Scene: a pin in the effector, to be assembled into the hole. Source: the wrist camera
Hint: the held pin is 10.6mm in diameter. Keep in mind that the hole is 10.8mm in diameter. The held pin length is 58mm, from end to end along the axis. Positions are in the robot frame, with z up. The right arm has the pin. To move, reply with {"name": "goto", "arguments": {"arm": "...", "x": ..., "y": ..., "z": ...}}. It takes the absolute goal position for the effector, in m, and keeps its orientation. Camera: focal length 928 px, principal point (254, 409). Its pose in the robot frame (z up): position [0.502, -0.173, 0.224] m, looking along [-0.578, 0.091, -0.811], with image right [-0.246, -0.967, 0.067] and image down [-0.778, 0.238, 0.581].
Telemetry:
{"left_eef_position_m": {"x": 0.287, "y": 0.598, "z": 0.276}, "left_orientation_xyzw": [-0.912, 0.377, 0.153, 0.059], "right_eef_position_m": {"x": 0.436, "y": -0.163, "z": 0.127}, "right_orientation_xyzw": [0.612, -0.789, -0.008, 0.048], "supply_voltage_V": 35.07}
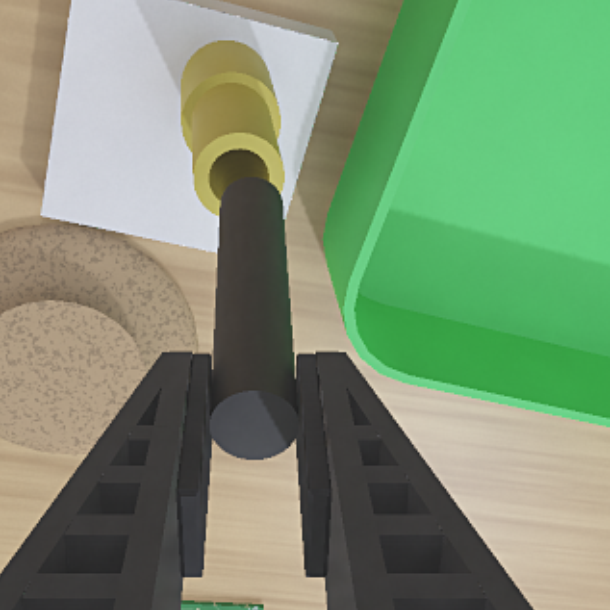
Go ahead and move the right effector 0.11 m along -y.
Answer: {"name": "goto", "arguments": {"arm": "right", "x": 0.436, "y": -0.273, "z": 0.127}}
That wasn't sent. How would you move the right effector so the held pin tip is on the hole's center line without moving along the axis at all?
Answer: {"name": "goto", "arguments": {"arm": "right", "x": 0.436, "y": -0.162, "z": 0.127}}
